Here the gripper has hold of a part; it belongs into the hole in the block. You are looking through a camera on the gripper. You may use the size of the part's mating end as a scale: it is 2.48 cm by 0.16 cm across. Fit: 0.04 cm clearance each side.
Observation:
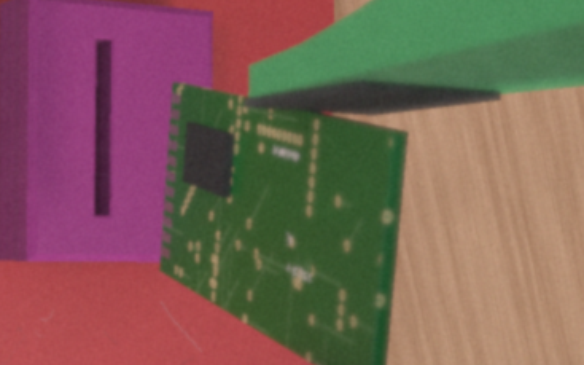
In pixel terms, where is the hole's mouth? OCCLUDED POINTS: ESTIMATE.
(104, 127)
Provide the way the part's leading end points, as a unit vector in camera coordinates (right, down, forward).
[-0.40, -0.17, 0.90]
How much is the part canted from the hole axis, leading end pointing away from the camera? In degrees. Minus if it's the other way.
9
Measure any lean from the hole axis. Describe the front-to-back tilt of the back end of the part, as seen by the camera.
Leaning toward the camera
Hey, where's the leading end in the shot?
(171, 177)
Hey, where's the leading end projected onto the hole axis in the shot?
(179, 115)
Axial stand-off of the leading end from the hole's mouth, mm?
25.2 mm
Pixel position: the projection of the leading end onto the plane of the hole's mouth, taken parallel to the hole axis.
(96, 182)
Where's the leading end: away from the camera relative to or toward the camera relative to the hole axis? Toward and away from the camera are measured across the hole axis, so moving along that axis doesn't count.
toward
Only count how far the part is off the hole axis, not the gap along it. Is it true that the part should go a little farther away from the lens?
Yes
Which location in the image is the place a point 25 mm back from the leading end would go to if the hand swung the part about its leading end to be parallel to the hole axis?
(263, 170)
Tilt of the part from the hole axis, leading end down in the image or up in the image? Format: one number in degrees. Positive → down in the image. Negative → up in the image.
-8
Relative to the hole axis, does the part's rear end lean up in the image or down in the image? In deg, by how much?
down, 8°
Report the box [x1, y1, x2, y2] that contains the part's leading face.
[158, 81, 183, 270]
